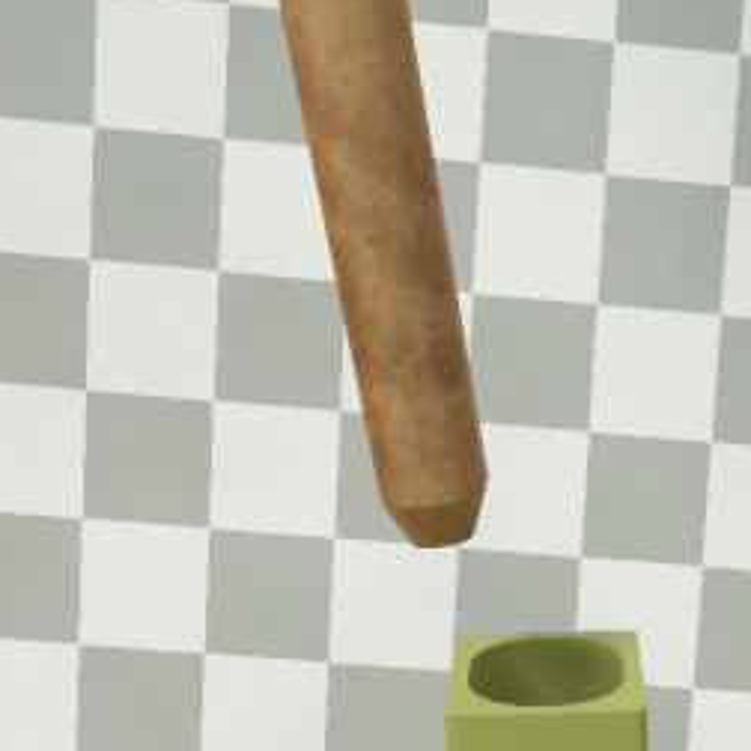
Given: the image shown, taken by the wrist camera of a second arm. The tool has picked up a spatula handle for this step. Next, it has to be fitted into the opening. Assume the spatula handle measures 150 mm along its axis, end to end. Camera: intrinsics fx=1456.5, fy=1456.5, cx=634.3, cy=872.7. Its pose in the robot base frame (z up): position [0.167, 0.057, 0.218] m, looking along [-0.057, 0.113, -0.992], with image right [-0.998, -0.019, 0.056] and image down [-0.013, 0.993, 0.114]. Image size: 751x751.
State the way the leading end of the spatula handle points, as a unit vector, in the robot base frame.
[-0.16, 0.93, -0.33]

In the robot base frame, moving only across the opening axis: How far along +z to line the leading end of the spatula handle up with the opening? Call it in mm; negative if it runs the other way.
3
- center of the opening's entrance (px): (546, 669)
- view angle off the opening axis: 71°

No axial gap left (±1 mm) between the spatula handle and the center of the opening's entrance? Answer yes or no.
no

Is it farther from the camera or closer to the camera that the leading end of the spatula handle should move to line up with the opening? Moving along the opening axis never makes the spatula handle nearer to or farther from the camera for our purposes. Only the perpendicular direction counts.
closer

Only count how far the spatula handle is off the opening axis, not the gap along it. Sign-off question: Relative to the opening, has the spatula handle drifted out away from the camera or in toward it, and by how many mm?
Out away from the camera, 3 mm
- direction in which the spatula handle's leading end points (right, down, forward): [0.13, 0.89, 0.44]

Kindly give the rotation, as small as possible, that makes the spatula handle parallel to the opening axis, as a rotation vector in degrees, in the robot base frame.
[-1, -2, -6]

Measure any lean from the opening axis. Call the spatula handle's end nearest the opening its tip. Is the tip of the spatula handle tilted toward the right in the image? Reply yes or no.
yes
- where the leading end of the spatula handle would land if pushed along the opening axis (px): (453, 662)
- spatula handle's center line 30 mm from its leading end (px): (372, 151)
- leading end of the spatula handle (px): (444, 536)

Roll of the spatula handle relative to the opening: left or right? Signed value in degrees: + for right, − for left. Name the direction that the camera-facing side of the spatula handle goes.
0
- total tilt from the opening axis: 7°
